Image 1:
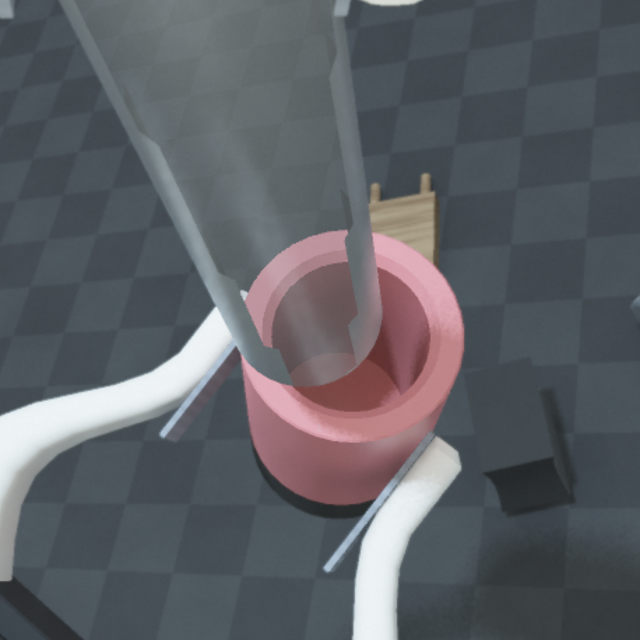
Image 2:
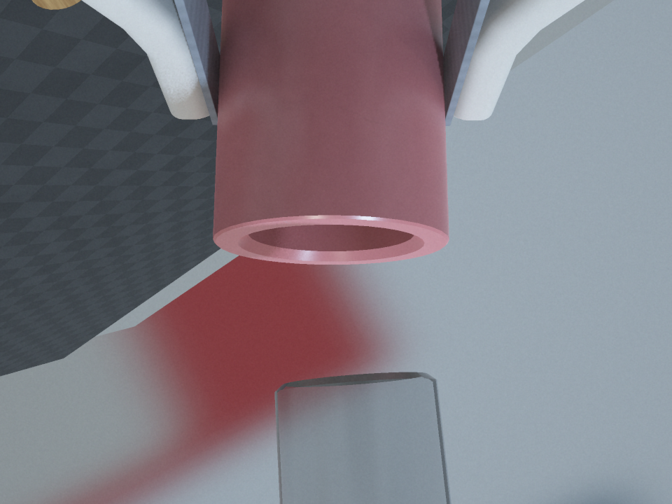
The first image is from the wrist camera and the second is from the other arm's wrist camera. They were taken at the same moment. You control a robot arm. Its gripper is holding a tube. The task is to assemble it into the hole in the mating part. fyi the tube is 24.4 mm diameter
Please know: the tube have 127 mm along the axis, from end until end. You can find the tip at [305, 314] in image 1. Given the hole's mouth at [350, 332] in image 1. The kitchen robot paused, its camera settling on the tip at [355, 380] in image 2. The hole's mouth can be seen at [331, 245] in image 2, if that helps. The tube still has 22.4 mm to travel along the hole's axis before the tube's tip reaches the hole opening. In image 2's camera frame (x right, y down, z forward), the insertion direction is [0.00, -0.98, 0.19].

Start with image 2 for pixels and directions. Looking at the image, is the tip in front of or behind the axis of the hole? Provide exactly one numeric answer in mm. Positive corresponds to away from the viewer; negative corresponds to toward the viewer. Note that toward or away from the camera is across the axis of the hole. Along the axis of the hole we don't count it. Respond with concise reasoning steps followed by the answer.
Image 2: tip at [355, 380], hole at [331, 245]
Image 1: tip at [305, 314], hole at [350, 332]
Let g be the gap along the axis, d the offset away from image 2's camera, and s the offset to the right in image 2
s ≈ 3.8 mm
In image 2 it looks 20.3 mm out along the axis: 0.98 g + 0.2 d = 20.3
In image 1 it looks 1.7 mm out along the axis: 0.32 g + 0.83 d + 0.46 s = 1.7
Solving: g = 22.5 mm, d = -8.7 mm
Answer: -8.7
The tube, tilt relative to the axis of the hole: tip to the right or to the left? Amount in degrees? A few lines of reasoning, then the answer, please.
Tip at [355, 380]
10 mm back along its center line: [360, 449]
If it were straight, that would be at [355, 449]
The difference has a component of 5.1 px to the right
At about 6.79 px/mm, that's 5.1 / 6.79 = 0.8 mm
Its back end leans asin(0.8 / 10) = 5° that way, so its tip points to the left
Answer: left, 5°
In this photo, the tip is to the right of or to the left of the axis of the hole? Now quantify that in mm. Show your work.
Tip at [355, 380], hole at [331, 245]
Gap along the axis ≈ 22.4 mm
Pushed straight in, it lands at [354, 235]
Its miss has a component of 23.3 px to the right
Scale that way ≈ 6.08 px/mm
Offset = 23.3 / 6.08 = 3.8 mm
Answer: right, 3.8 mm
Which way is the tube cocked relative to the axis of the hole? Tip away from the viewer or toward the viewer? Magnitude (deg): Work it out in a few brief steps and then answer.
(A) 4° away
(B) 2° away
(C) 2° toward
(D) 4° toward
Tip at [355, 380]
10 mm back along its center line: [360, 449]
If it were straight, that would be at [355, 449]
The difference has a component of 0.6 px toward the viewer
At about 0.82 px/mm, that's 0.6 / 0.82 = 0.7 mm
Its back end leans asin(0.7 / 10) = 4° that way, so its tip points away from the viewer
Answer: A
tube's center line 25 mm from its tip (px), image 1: [288, 260]
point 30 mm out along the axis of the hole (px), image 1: [359, 271]
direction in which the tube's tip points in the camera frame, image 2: [-0.07, -0.96, 0.27]
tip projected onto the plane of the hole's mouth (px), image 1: [304, 356]
